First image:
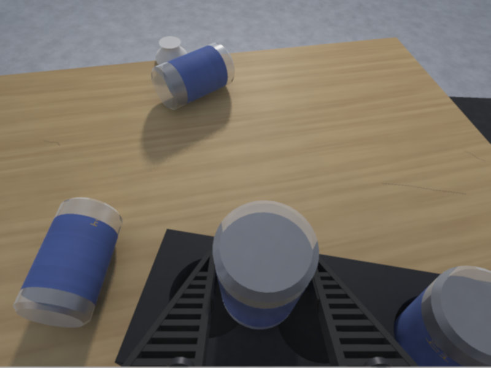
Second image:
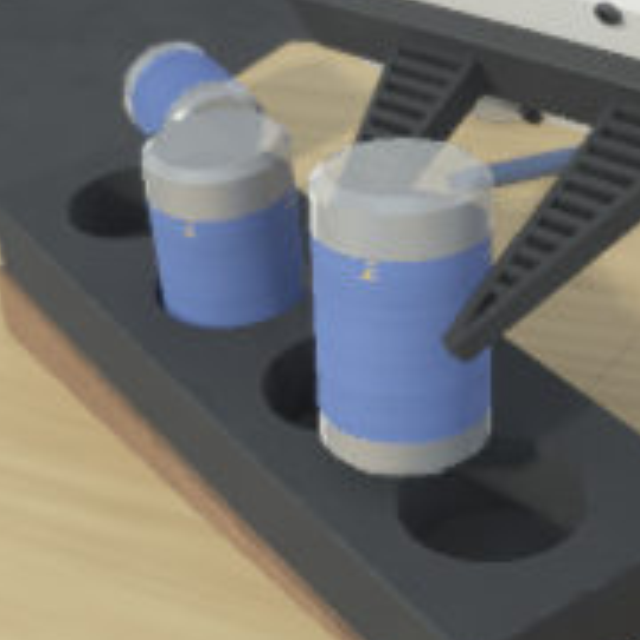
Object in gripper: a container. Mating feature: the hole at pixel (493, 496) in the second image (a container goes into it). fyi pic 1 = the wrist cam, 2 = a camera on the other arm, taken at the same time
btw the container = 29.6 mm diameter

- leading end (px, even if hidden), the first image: (258, 290)
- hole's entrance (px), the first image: (209, 294)
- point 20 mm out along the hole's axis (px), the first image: (203, 275)
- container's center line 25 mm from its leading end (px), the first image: (261, 272)
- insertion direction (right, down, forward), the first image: [0.04, 0.61, 0.79]
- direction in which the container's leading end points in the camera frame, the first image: [-0.01, 0.51, 0.86]
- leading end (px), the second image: (405, 437)
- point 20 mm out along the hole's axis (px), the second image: (488, 403)
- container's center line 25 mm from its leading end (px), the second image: (402, 310)
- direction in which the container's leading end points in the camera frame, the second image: [-0.03, 0.88, 0.48]
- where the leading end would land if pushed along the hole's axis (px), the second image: (406, 451)
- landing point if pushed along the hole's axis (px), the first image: (258, 293)
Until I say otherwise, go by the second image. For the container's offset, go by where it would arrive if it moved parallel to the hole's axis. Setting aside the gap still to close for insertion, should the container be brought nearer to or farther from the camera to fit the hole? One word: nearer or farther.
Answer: nearer
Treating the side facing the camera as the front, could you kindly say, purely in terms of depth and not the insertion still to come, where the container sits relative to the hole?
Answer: Behind it
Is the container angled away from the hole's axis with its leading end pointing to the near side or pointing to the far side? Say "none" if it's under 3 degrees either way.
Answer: near side
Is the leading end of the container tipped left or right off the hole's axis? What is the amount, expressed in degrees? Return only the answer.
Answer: left, 3 degrees
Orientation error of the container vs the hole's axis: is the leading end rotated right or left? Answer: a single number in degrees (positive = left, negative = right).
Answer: +3
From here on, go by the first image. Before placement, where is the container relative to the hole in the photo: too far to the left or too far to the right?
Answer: It's too far to the right.
